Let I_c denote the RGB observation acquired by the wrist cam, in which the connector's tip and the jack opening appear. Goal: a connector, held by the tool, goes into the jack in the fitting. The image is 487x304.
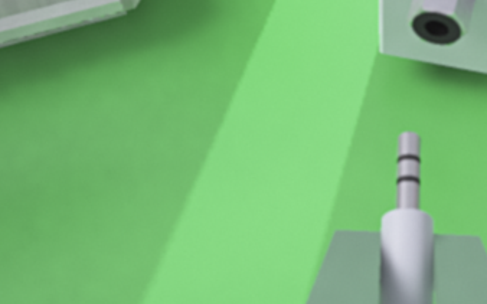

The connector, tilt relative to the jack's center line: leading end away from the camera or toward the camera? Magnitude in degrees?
Away, 3°

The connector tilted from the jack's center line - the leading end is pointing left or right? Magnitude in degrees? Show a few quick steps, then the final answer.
Leading end at [409, 135]
20 mm back along its center line: [406, 262]
If it were straight, that would be at [377, 259]
The difference has a component of 28.9 px right
At about 7.46 px/mm, that's 28.9 / 7.46 = 3.9 mm
Its back end leans asin(3.9 / 20) = 11° that way, so its leading end points left
Answer: Left, 11°

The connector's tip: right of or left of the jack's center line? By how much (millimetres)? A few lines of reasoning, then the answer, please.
Leading end at [409, 135], jack at [436, 28]
Gap along the axis ≈ 21.0 mm
Pushed straight in, it lands at [437, 28]
Its miss has a component of 0.7 px right
Scale that way ≈ 6.14 px/mm
Offset = 0.7 / 6.14 = 0.1 mm
Answer: Right, 0.1 mm

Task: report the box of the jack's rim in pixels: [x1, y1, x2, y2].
[424, 20, 449, 36]

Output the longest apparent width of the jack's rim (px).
26 px

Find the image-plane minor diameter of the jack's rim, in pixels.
16 px

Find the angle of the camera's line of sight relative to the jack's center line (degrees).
52°
